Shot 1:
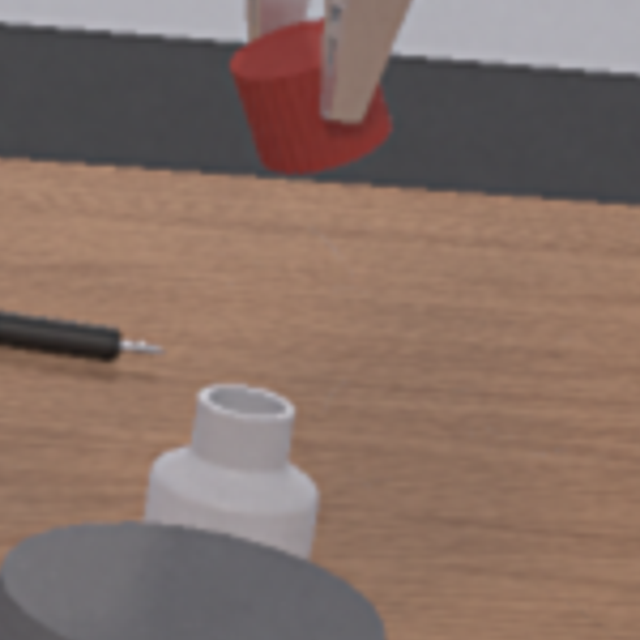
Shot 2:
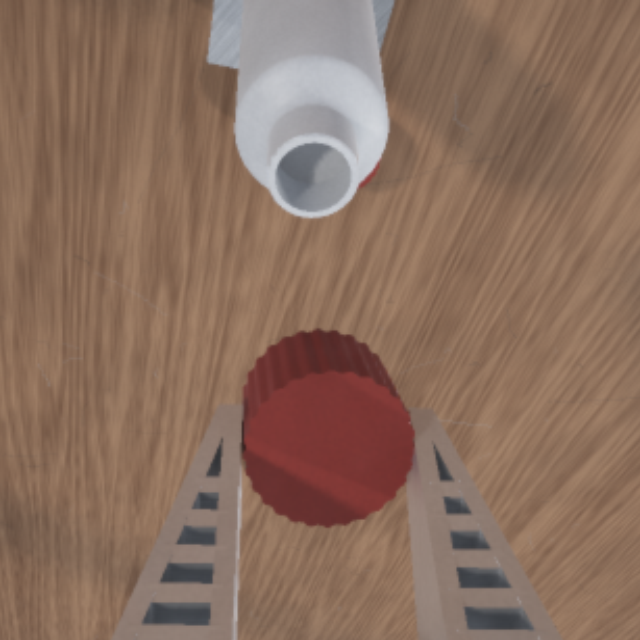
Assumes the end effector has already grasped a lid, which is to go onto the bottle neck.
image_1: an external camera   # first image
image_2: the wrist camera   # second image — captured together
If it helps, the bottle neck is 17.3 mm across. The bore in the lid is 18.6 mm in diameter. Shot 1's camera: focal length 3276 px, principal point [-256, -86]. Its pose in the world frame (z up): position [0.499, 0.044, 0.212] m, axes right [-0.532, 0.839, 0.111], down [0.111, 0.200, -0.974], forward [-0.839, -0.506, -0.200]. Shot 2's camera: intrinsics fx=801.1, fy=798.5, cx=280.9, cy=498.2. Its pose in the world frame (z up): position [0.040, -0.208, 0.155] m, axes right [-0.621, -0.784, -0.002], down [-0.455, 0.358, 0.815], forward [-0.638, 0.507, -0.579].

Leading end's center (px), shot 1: [325, 141]
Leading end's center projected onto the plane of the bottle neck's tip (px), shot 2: [311, 215]
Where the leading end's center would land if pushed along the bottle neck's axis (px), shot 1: [285, 401]
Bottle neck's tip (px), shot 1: [246, 401]
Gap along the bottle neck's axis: 48.6 mm
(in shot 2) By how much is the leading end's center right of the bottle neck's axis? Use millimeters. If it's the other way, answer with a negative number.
-0.6
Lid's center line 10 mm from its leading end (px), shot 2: [323, 427]
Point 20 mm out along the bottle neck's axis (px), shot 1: [262, 295]
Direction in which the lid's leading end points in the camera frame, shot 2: [-0.05, -0.48, 0.88]
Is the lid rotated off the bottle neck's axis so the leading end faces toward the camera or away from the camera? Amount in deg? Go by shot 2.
25.7° away
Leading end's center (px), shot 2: [317, 402]
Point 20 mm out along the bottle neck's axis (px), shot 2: [315, 246]
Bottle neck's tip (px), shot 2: [313, 178]
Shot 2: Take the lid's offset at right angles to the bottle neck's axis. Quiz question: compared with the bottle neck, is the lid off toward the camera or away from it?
Away from it
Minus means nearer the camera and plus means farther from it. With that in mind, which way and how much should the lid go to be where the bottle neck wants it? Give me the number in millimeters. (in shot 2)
-7.8 mm
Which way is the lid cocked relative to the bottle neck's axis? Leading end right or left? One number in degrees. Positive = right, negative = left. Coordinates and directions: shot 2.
-4.7
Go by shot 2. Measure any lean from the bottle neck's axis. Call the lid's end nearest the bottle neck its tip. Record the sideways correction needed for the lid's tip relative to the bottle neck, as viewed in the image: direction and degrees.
Right, 4.7°
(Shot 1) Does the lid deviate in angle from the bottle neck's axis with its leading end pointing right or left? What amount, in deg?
23.8° right
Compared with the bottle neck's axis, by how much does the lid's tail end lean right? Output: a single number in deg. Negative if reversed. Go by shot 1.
-23.8
